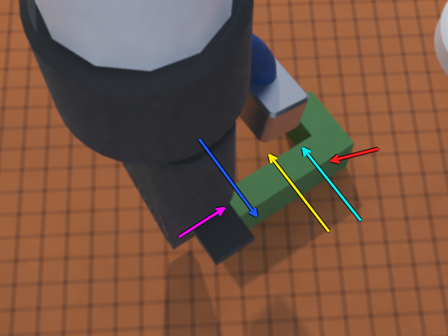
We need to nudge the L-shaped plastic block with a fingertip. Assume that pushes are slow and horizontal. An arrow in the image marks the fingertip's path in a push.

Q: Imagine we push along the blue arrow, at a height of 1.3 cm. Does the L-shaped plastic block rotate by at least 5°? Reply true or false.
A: true

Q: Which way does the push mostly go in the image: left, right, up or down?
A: down
